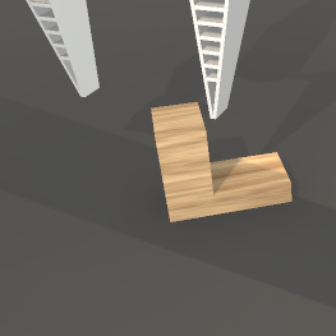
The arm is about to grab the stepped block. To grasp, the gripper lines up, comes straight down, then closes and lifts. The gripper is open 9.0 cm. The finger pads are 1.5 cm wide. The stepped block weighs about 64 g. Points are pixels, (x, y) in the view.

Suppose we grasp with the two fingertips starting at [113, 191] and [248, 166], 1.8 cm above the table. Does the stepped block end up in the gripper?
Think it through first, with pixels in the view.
Way in: clear.
The fingers overlap it by 4.5 cm from their tips.
Width at the pads: 3.0 cm
Once gripped, the pads press on it head-on.
Weight: about 64 g
Center of mass: [203, 168], 1.3 cm horizontally from the middle of where it's gripped
The pads can hold that.
Answer: Yes
